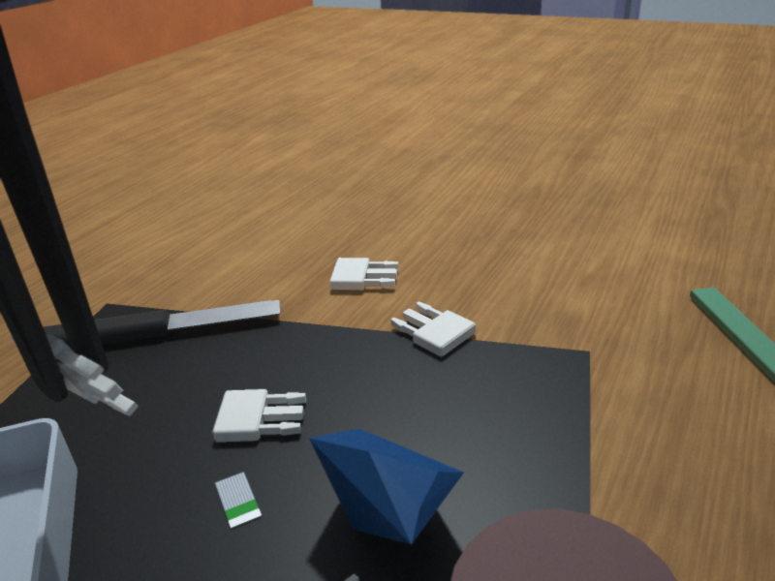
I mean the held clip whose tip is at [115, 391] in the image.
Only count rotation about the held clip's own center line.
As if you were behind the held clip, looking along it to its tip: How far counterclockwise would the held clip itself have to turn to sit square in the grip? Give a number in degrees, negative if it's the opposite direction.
18

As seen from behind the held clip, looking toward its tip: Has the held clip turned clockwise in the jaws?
yes

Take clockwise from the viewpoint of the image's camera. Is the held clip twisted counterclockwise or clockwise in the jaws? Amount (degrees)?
counterclockwise, 18°

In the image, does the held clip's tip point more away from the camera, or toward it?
toward
